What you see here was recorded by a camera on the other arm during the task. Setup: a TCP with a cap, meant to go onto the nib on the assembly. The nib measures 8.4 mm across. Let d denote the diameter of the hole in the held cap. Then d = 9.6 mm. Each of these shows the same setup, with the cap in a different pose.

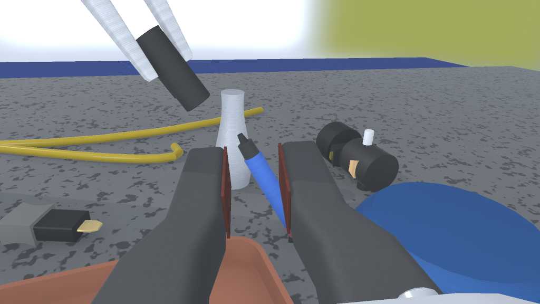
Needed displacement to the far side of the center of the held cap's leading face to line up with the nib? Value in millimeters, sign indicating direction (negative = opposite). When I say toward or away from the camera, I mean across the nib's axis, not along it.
3.6
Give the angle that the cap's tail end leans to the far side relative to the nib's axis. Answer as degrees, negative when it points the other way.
-3
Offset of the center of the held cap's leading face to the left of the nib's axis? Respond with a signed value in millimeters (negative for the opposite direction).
8.5
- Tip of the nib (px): [239, 134]

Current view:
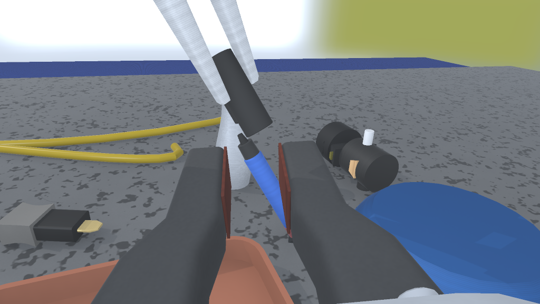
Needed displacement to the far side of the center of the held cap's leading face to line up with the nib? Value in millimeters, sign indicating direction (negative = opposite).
17.9
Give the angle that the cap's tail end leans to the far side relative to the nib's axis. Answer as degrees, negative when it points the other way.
9
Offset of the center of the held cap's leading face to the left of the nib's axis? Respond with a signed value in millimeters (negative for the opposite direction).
-8.8
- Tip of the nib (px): [239, 134]

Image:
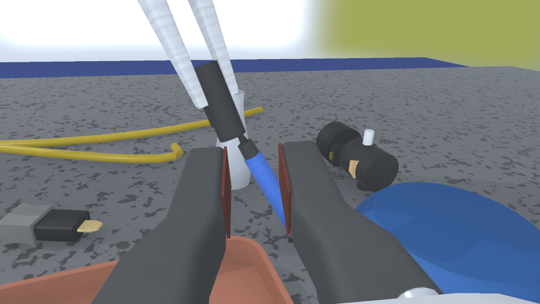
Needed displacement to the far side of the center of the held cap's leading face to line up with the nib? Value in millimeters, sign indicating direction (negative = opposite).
3.1
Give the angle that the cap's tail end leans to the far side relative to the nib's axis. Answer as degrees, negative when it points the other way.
4
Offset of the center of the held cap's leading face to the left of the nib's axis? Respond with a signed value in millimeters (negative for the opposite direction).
3.3
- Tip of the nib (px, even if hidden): [239, 134]
